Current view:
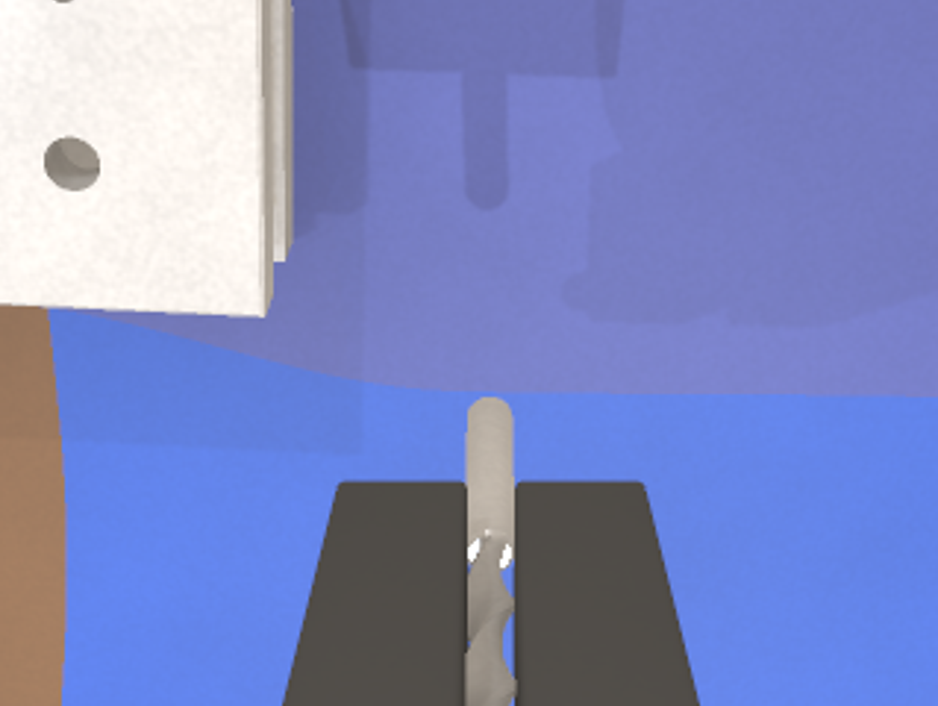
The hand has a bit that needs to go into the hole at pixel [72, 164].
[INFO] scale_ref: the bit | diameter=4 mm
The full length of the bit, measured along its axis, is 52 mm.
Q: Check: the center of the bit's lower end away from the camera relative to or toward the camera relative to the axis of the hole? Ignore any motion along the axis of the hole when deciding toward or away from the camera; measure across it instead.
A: Away
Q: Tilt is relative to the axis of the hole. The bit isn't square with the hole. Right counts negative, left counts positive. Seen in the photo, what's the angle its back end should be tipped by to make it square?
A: 2°
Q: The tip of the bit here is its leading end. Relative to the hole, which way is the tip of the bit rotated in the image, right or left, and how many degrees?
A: Left, 2 degrees
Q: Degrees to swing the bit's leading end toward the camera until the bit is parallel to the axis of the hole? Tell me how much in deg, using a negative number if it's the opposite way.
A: 1
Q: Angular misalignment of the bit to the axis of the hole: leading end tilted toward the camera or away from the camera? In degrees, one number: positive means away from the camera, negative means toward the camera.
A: 1
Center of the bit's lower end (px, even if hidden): (489, 414)
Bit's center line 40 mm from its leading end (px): (489, 683)
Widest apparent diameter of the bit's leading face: 36 px
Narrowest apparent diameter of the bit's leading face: 32 px
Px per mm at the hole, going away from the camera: 10.8
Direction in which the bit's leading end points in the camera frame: [0.00, -0.37, 0.93]
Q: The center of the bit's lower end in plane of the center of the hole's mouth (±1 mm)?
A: Yes
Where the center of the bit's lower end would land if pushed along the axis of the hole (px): (489, 413)
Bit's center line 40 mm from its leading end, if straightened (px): (468, 685)
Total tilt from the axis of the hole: 2°
